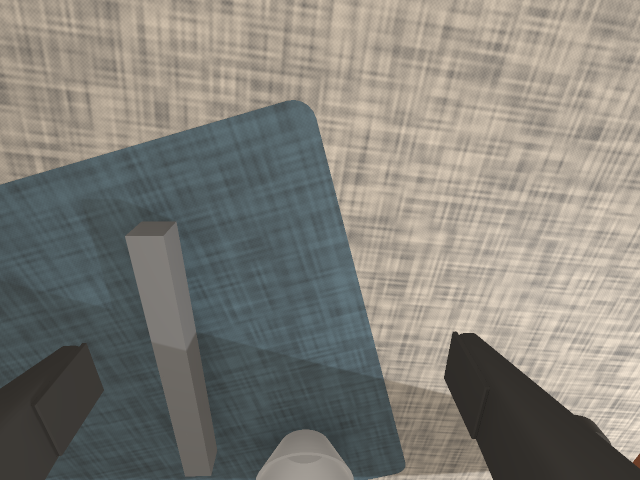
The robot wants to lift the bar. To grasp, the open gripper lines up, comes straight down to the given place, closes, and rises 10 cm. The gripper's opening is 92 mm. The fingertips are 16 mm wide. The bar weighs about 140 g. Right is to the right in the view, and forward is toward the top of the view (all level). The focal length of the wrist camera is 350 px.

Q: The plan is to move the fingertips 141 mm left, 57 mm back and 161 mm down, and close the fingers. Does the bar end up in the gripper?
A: No
